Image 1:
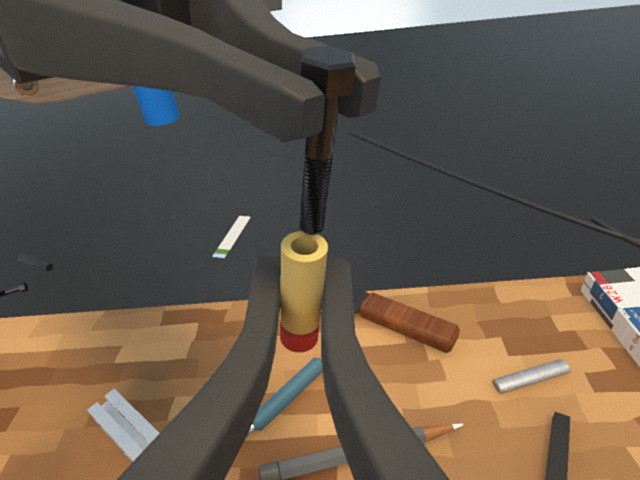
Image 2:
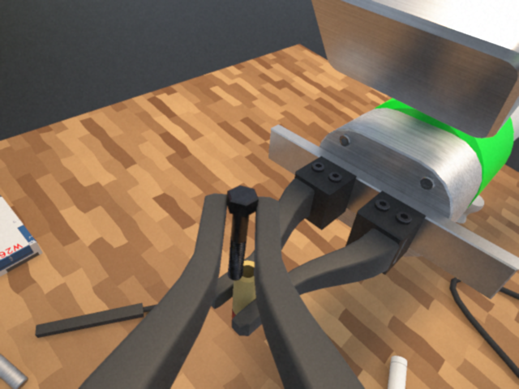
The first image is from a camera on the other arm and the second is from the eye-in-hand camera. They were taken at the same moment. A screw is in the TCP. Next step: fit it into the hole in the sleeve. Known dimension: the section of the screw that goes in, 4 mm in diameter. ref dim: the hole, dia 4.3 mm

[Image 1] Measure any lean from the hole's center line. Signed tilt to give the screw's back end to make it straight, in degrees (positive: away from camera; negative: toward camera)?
+3°

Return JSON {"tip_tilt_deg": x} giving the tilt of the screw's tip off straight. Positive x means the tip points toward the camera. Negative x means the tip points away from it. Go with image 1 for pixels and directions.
{"tip_tilt_deg": -3}

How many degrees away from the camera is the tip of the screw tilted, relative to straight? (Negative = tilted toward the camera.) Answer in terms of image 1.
3°

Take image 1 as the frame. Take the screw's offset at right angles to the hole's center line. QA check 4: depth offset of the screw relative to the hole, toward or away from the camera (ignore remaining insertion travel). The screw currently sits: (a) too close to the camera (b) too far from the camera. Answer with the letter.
b

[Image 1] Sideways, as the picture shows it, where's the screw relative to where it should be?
Too far right
